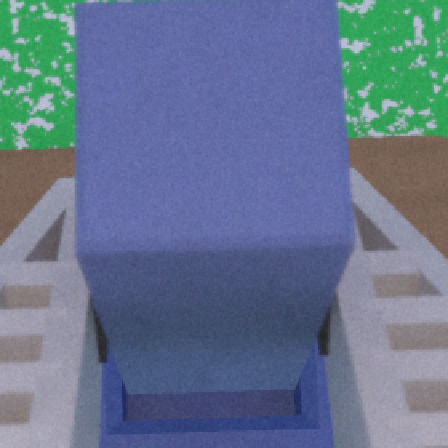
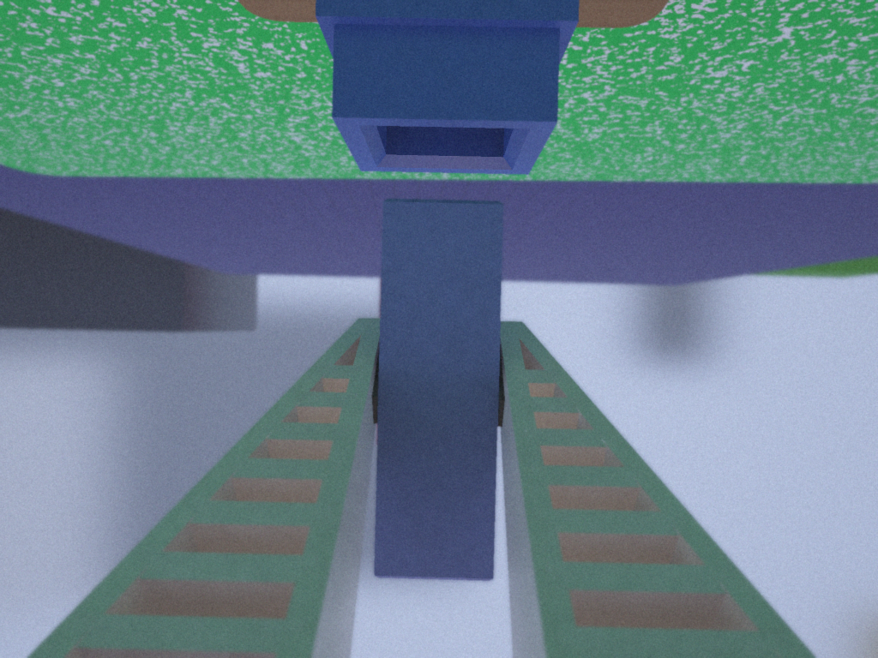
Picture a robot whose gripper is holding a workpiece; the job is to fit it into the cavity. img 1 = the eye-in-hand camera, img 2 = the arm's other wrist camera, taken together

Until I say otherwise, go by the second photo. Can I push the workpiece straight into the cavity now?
Yes. It's lined up and straight, so push it straight in.
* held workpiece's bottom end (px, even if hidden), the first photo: (208, 311)
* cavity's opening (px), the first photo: (208, 326)
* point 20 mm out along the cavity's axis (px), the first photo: (208, 281)
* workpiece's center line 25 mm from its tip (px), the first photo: (208, 243)
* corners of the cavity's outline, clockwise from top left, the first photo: (118, 243), (292, 238), (303, 413), (121, 418)
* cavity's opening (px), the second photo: (444, 150)
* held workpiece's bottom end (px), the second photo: (443, 209)
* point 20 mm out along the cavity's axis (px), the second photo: (441, 282)
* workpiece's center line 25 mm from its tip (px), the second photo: (439, 375)
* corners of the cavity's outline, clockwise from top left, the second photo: (373, 129), (516, 132), (503, 167), (385, 164)
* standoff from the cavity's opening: 9 mm
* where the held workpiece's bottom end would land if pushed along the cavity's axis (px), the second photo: (444, 149)
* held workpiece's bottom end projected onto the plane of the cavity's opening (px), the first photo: (208, 329)
